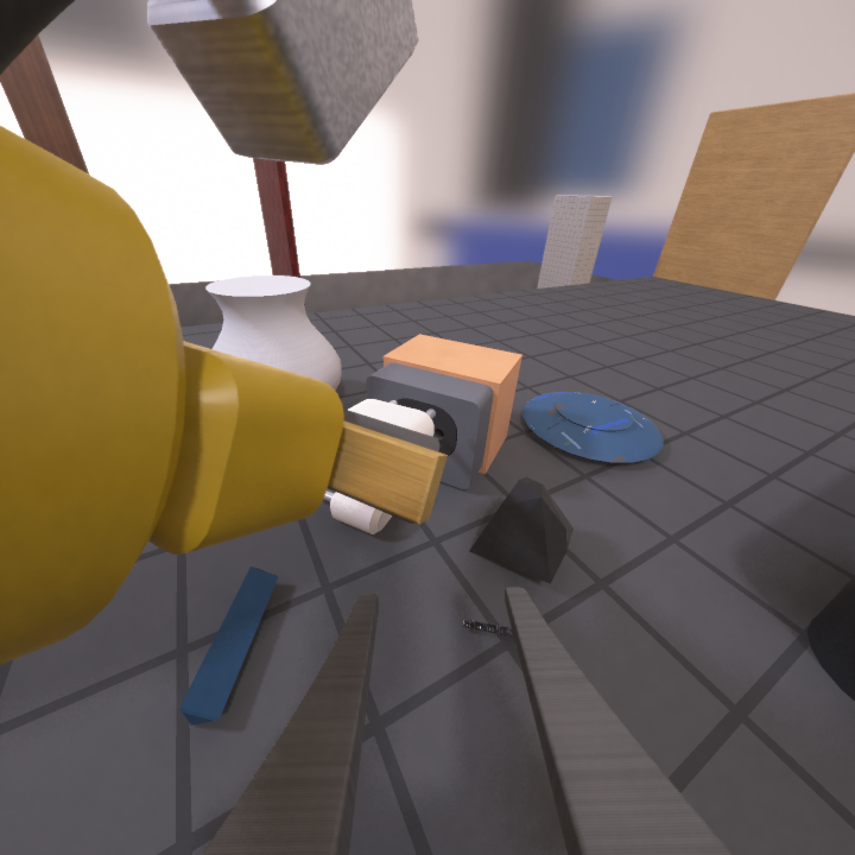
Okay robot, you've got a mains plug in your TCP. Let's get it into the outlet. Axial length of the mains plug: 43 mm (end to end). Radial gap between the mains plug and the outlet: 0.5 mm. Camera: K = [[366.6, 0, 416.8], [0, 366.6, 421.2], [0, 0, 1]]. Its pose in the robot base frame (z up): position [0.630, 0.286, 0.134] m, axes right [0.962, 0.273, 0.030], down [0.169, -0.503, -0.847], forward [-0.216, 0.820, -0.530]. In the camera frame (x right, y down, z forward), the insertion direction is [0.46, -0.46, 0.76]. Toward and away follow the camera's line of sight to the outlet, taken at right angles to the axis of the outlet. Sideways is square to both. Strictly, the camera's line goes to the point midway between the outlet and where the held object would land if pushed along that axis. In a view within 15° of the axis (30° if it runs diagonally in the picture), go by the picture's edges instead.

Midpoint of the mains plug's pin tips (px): (412, 408)
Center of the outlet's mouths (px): (421, 428)
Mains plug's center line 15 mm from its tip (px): (399, 418)
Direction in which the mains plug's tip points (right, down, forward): [0.37, -0.32, 0.87]
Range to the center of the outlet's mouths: 18.7 cm
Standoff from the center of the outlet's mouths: 10.1 mm
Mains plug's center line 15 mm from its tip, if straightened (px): (396, 423)
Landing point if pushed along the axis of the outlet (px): (422, 399)
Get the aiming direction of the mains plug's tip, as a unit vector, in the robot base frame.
[0.12, 0.98, -0.17]
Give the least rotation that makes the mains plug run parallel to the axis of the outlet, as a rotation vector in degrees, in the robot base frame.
[10, -2, -5]
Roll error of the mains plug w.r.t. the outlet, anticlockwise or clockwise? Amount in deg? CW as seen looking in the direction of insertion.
0 degrees
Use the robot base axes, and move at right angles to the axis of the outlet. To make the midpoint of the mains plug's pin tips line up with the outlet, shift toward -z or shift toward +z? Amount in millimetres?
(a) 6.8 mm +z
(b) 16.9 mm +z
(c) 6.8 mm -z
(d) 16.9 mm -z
d
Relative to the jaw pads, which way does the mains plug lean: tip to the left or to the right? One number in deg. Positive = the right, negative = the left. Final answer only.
-5
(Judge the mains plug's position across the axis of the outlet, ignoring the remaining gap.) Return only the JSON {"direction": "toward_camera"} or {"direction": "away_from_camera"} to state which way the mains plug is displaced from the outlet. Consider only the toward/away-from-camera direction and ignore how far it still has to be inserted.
{"direction": "toward_camera"}
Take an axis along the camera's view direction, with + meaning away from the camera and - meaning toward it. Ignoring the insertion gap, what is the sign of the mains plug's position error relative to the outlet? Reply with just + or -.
-
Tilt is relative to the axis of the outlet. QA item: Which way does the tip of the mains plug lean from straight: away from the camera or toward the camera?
The tip leans 11° away from the camera.
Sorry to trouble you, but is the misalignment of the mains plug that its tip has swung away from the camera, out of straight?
Yes
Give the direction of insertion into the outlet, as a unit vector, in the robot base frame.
[0.20, 0.98, 0.00]
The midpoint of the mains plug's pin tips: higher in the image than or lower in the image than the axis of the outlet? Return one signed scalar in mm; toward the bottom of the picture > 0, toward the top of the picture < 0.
-10.1
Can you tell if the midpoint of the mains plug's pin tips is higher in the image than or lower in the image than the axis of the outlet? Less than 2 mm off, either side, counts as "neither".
Higher
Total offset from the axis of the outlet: 16.9 mm
